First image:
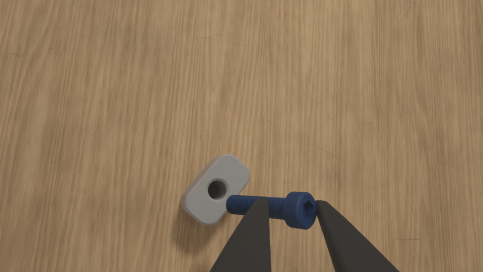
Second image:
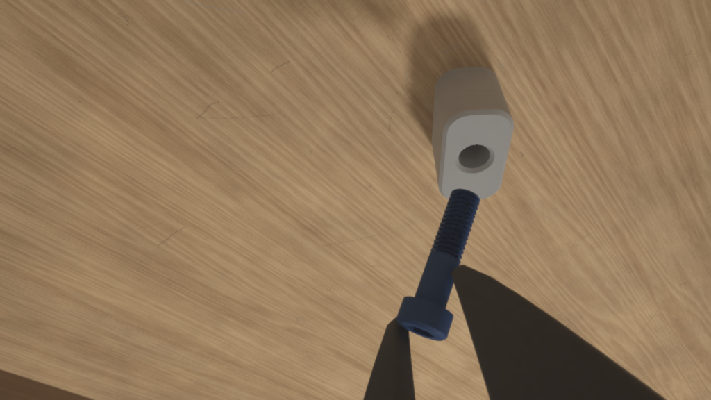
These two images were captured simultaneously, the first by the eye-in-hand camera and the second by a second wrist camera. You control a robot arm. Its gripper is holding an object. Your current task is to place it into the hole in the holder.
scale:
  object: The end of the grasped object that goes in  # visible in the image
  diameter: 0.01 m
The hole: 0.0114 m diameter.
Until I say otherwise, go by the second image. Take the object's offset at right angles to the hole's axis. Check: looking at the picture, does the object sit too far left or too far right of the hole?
Too far left
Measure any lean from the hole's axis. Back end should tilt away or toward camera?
toward
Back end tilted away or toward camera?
away
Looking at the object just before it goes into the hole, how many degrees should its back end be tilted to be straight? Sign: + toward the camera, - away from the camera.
+12°
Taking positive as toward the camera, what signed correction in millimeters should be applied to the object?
-5.1 mm
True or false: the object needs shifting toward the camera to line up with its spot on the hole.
False
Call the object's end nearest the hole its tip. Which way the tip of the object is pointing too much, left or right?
It points too much to the right.
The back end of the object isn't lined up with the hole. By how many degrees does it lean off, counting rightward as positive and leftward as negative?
-26°
